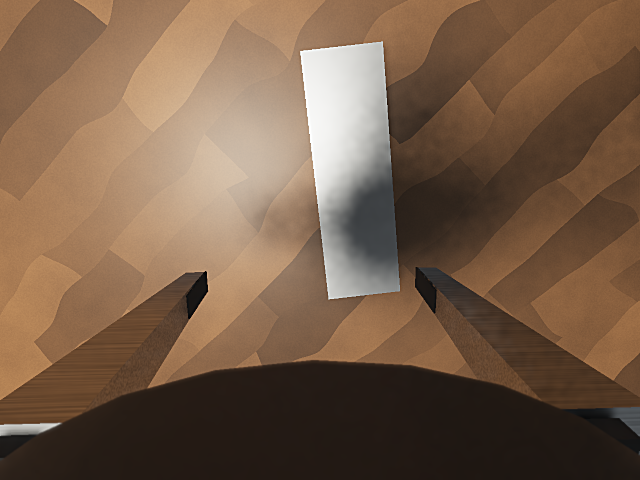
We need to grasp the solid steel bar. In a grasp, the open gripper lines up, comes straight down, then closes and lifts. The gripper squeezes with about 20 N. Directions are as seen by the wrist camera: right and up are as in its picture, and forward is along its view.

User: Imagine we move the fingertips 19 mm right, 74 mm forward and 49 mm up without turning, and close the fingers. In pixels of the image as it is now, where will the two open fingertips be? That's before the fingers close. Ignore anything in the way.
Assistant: (278, 179) and (419, 177)

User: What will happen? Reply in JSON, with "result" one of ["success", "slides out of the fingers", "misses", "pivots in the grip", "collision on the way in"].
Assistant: {"result": "success"}

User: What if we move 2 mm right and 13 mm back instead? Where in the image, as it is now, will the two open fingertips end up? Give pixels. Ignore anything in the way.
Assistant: (203, 285) and (430, 280)

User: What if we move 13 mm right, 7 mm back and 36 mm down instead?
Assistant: (237, 384) and (455, 378)

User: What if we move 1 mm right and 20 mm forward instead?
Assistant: (222, 276) and (406, 272)

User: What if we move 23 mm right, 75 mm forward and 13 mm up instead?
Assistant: (285, 243) and (425, 241)

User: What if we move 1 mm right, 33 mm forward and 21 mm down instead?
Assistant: (230, 319) and (401, 315)

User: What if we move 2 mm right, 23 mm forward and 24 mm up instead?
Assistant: (226, 219) and (406, 216)

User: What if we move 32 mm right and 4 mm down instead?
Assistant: (292, 292) and (498, 287)

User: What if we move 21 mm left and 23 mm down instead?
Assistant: (150, 341) and (359, 336)
